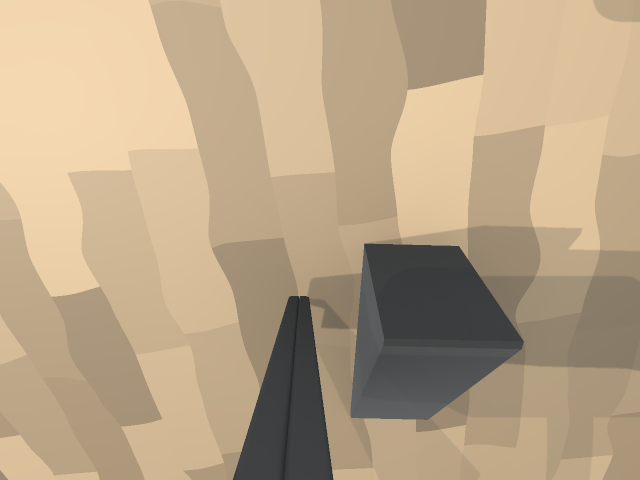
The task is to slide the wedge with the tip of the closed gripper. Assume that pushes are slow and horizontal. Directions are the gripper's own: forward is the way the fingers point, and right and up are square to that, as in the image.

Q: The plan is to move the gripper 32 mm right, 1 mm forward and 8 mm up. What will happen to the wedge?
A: It slides, and turns clockwise by about 15° (seen from above).

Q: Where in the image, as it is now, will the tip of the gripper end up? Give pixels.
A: (406, 286)

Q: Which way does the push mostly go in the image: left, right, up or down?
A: right

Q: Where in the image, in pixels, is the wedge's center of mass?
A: (411, 343)

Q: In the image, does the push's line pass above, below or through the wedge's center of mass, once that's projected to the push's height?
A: Above it

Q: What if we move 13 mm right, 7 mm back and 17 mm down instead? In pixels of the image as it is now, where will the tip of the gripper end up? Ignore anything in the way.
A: (339, 360)

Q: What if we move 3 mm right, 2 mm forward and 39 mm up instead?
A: (308, 192)

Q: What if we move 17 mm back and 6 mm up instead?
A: (295, 336)
